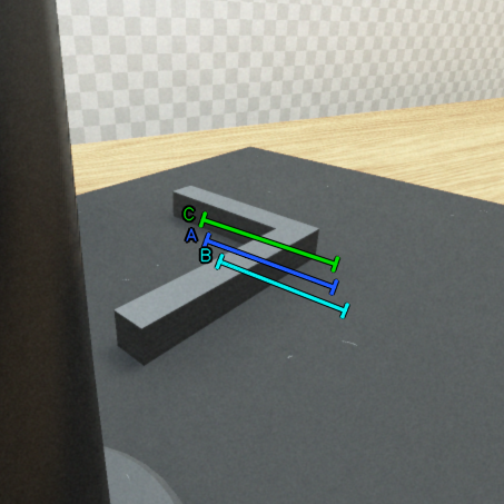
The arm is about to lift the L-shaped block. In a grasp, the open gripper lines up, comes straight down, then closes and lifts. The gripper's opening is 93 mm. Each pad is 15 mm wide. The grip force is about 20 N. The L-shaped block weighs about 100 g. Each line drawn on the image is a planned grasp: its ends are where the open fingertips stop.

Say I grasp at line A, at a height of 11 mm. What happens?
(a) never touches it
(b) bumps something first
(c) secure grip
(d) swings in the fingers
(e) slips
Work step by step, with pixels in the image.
Open fingertips: (206, 240) and (334, 287)
Way in: clear.
The fingers overlap it by 11 mm from their tips.
Width at the pads: 21 mm
Once gripped, the pads press on it head-on.
Weight: about 100 g
Center of mass: (231, 250), 24 mm horizontally from the middle of where it's gripped
The pads can hold that.
Answer: c
